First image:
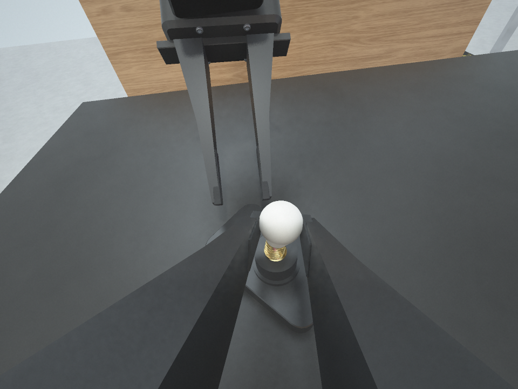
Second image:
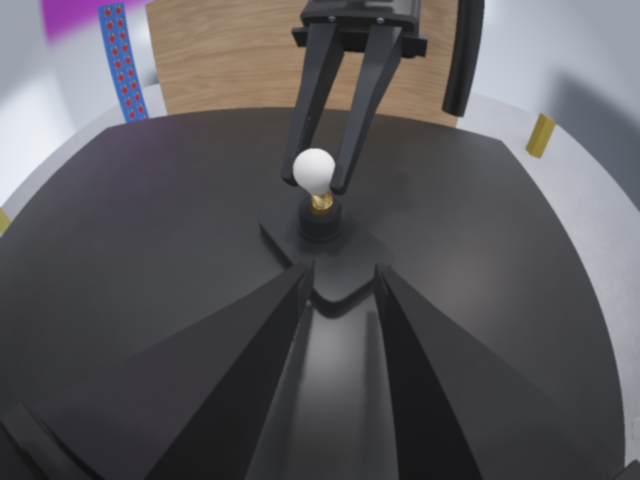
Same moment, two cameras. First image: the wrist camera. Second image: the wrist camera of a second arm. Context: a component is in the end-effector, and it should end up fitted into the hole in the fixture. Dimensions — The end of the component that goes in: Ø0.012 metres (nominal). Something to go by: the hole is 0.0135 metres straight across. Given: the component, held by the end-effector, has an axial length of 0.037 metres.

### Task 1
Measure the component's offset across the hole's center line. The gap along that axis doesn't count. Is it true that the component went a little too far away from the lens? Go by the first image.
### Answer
No

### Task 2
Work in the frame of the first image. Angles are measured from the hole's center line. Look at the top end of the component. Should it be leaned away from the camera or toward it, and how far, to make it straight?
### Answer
Toward the camera, 7 degrees

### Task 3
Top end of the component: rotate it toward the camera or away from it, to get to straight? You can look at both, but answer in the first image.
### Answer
Toward

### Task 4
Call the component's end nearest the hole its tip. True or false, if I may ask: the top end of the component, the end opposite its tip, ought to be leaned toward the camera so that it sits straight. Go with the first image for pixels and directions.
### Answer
True

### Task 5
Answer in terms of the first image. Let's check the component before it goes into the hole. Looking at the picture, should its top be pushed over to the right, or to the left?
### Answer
Left

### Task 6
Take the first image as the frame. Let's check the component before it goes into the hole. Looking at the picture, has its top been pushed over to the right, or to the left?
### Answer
Right

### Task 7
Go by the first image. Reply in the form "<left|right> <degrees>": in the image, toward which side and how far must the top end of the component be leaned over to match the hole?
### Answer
left 10

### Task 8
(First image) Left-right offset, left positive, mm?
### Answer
1.2 mm
